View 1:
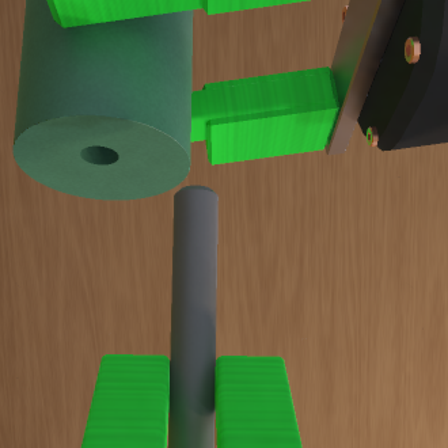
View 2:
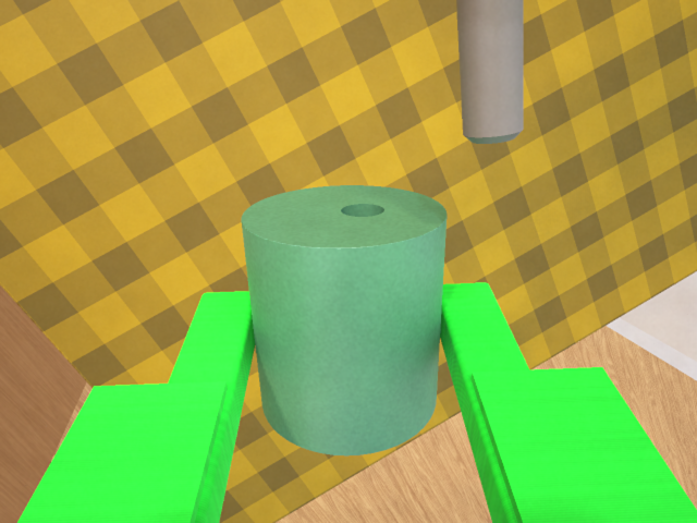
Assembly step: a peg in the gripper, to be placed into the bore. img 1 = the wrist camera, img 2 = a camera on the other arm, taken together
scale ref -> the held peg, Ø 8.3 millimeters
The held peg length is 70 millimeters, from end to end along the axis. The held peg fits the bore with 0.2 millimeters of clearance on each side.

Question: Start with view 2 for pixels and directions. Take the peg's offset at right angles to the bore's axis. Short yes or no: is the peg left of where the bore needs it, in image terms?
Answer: No
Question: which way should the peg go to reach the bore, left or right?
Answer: left
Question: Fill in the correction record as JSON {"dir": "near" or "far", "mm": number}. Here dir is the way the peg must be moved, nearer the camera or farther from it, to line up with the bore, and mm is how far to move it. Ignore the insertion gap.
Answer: {"dir": "far", "mm": 19.5}
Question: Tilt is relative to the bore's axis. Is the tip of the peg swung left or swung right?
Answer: It's swung right.
